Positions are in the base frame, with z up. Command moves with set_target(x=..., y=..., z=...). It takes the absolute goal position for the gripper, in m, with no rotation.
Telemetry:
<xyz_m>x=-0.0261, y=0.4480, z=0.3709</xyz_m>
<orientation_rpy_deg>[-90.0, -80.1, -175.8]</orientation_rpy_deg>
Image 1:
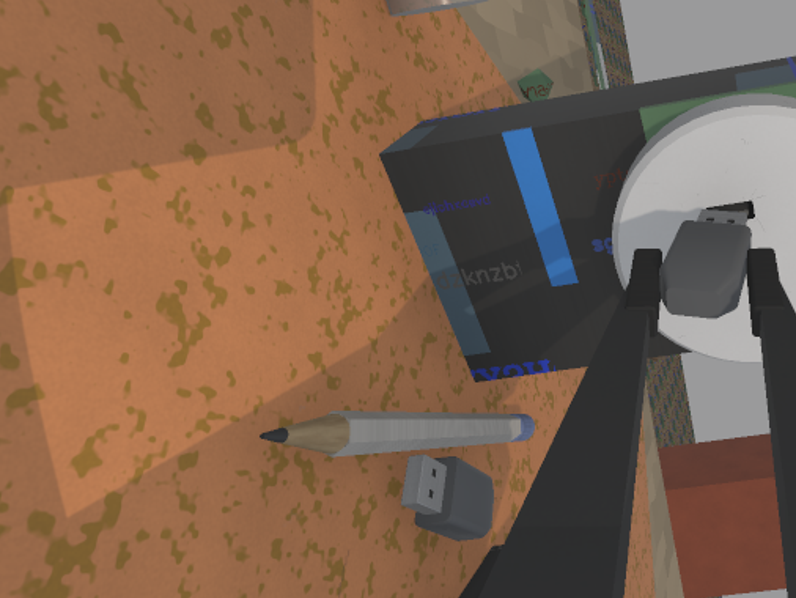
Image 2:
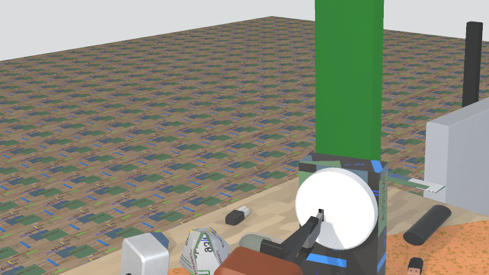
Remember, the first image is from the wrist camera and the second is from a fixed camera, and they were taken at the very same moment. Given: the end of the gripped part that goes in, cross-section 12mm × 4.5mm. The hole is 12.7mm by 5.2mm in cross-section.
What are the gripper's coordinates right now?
x=-0.0261, y=0.4480, z=0.3709
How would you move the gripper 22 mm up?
set_target(x=-0.0261, y=0.4480, z=0.3929)
